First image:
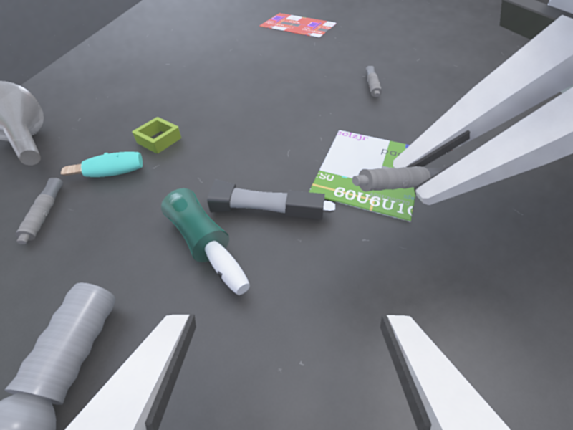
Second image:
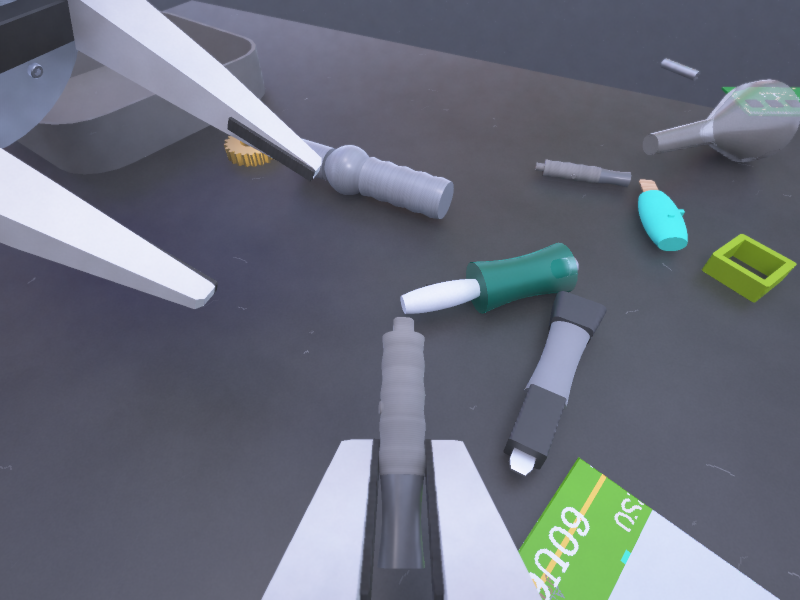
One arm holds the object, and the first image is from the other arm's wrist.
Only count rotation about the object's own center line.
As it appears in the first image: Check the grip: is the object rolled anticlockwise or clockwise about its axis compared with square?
Anticlockwise
